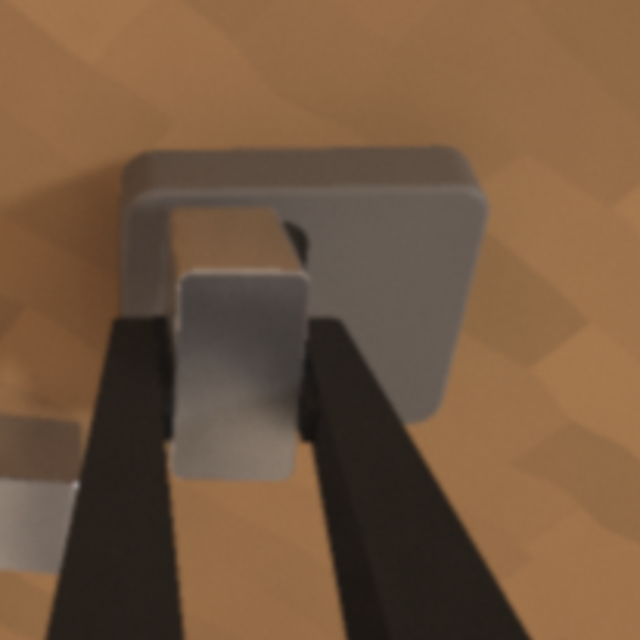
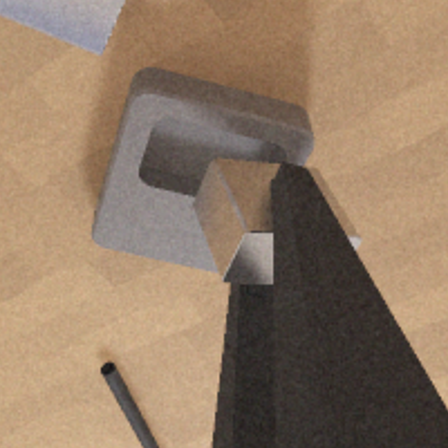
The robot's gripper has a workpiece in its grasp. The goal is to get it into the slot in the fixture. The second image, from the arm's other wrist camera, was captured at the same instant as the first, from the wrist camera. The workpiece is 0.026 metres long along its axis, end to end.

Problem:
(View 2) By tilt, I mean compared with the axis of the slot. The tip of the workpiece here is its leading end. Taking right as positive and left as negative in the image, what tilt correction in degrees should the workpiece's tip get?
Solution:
14.0°

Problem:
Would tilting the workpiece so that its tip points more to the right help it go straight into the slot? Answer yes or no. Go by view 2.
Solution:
yes

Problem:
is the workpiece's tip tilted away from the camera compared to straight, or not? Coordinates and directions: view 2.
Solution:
no

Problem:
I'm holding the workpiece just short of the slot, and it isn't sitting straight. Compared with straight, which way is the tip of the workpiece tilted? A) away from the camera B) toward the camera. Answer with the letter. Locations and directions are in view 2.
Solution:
B

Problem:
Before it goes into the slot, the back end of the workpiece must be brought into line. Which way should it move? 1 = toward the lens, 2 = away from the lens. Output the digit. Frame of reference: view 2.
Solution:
1

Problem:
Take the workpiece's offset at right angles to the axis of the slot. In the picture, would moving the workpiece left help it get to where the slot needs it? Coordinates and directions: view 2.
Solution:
Yes
